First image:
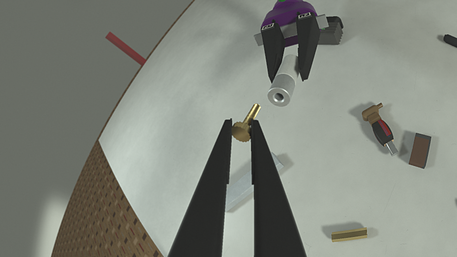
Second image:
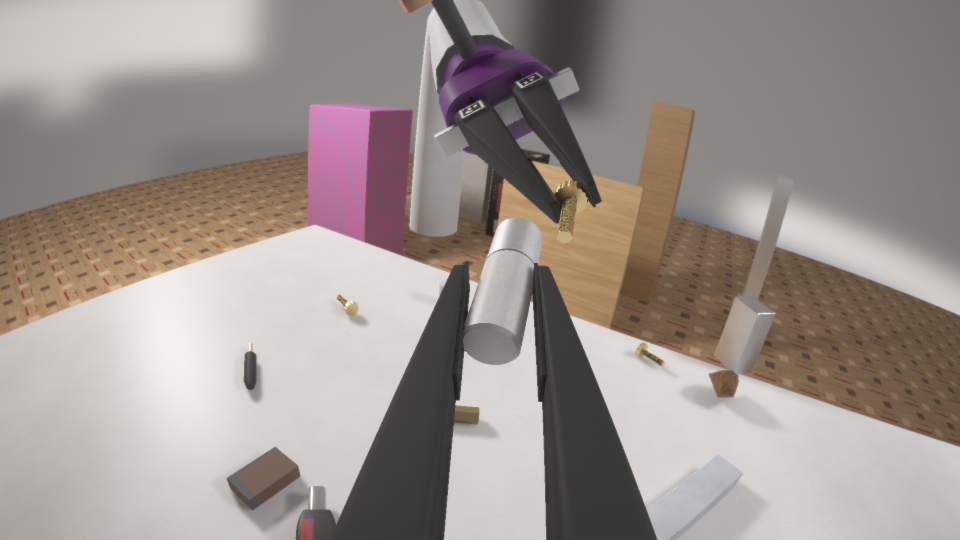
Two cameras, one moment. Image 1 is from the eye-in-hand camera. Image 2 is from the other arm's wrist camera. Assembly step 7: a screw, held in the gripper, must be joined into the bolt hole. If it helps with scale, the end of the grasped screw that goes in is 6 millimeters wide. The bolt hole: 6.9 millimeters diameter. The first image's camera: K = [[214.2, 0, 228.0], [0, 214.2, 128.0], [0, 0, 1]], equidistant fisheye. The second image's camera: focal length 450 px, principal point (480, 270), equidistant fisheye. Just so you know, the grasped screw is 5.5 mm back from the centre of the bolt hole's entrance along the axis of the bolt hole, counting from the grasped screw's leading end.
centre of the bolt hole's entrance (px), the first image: (278, 97)
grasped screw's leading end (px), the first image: (257, 106)
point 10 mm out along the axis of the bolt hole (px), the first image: (275, 106)
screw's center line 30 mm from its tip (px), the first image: (240, 134)
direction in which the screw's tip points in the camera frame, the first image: [0.45, -0.67, 0.59]
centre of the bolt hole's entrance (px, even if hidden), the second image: (518, 237)
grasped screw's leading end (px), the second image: (564, 237)
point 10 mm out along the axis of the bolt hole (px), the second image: (522, 222)
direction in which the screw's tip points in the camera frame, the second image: [-0.25, 0.66, -0.71]
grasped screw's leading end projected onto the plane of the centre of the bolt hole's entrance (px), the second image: (563, 245)
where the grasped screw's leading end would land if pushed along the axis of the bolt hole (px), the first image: (259, 101)
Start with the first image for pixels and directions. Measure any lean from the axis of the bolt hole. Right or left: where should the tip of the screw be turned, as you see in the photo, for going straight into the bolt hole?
left
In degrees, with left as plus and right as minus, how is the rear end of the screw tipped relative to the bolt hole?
+3°
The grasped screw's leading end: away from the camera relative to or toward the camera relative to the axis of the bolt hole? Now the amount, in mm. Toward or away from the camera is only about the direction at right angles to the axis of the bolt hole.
away, 11.6 mm
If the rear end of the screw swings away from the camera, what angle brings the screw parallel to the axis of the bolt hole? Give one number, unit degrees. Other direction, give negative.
1
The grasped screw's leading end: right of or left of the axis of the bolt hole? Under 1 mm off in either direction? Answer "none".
left
